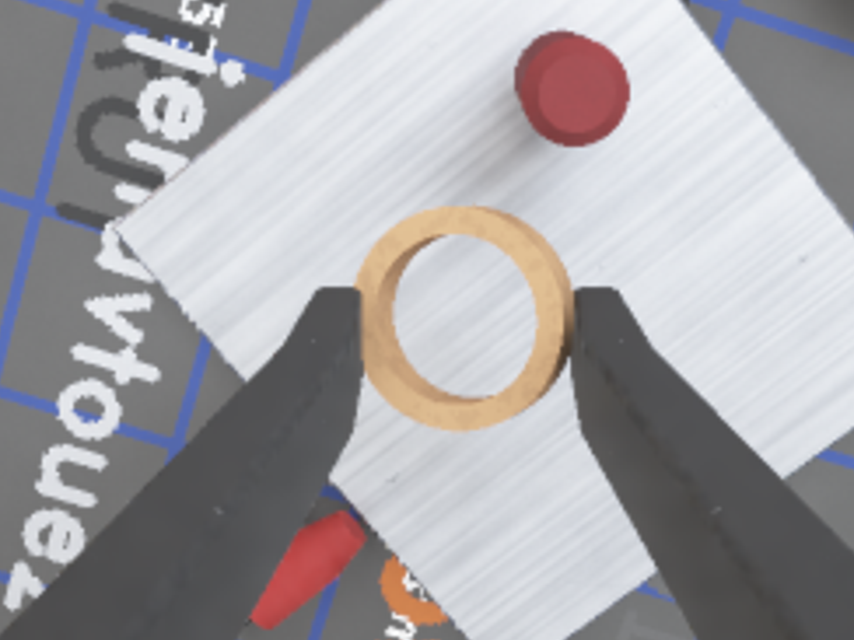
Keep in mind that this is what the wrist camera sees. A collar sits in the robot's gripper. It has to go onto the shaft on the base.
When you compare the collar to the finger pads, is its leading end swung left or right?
Right

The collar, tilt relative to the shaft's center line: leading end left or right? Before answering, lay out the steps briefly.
Leading end at (471, 315)
10 mm back along its center line: (443, 322)
If it were straight, that would be at (471, 333)
The difference has a component of 27.5 px left
At about 8.57 px/mm, that's 27.5 / 8.57 = 3.2 mm
Its back end leans asin(3.2 / 10) = 19° that way, so its leading end points right
So: Right

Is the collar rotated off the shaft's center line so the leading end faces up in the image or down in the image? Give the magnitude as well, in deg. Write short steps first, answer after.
Leading end at (471, 315)
10 mm back along its center line: (443, 322)
If it were straight, that would be at (471, 333)
The difference has a component of 9.6 px up in the image
At about 8.36 px/mm, that's 9.6 / 8.36 = 1.1 mm
Its back end leans asin(1.1 / 10) = 6° that way, so its leading end points down in the image
So: Down, 6°

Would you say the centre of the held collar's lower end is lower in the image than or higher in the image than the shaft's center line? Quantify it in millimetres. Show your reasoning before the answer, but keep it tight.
Leading end at (471, 315), shaft at (576, 94)
Gap along the axis ≈ 6.3 mm
Pushed straight on, it lands at (471, 304)
Its miss has a component of 210.7 px down in the image
Scale that way ≈ 7.97 px/mm
Offset = 210.7 / 7.97 = 26.4 mm
So: Lower, 26.4 mm

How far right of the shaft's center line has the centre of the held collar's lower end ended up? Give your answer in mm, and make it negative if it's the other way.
-13.0

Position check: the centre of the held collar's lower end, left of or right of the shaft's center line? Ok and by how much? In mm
Left, 13.0 mm
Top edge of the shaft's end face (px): (577, 54)
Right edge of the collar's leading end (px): (577, 318)
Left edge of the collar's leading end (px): (369, 312)
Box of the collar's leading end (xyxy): [369, 205, 577, 422]
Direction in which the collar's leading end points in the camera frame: [0.32, -0.11, 0.94]
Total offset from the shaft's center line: 29.5 mm
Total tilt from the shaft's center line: 20°
